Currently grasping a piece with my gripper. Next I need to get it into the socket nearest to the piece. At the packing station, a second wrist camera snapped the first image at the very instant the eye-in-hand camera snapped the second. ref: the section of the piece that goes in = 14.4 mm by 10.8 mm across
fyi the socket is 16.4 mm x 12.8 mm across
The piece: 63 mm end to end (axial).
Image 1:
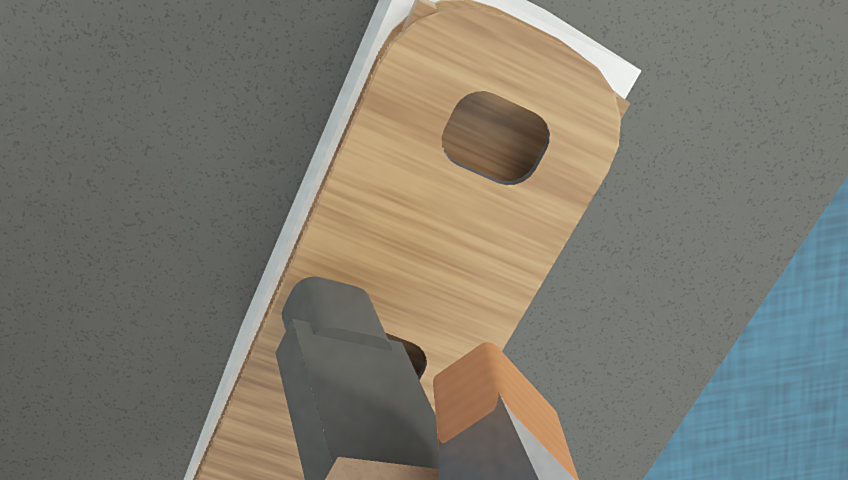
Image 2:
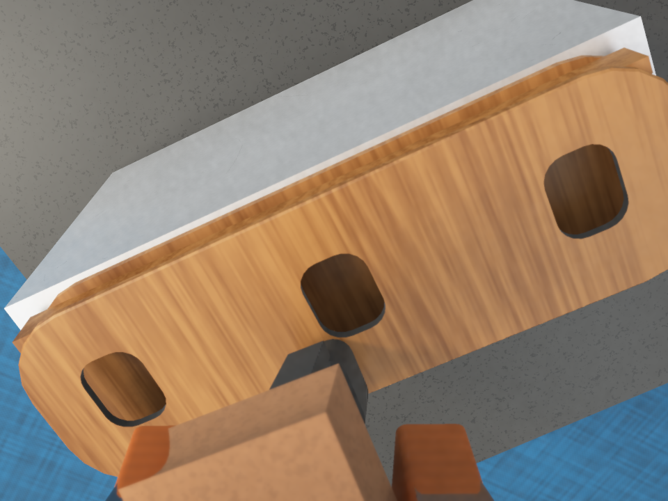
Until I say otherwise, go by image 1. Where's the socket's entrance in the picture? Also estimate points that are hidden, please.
[379, 363]
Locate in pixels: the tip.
[325, 305]
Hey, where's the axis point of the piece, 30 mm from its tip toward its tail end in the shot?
[370, 432]
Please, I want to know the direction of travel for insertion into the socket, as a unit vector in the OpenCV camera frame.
[-0.04, -0.41, 0.91]
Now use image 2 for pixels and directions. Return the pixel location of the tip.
[333, 377]
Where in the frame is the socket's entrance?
[343, 296]
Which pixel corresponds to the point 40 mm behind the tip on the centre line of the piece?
[306, 475]
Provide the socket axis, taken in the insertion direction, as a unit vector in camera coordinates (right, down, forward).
[-0.04, -0.41, 0.91]
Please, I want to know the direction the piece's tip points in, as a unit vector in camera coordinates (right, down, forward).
[0.09, -0.14, 0.99]
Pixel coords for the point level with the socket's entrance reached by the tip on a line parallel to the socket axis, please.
[332, 370]
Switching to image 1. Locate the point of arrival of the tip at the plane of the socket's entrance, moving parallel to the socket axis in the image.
[327, 299]
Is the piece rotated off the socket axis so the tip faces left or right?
Left
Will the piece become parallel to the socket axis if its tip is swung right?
Yes
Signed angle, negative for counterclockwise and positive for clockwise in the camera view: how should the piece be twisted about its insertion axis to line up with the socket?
-2°
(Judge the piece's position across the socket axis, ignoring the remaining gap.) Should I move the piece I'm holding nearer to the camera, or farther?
I should move it farther.
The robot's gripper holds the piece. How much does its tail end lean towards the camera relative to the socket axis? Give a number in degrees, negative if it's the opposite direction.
-6
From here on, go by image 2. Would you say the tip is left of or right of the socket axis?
Left
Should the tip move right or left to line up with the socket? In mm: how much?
Right, 3.2 mm
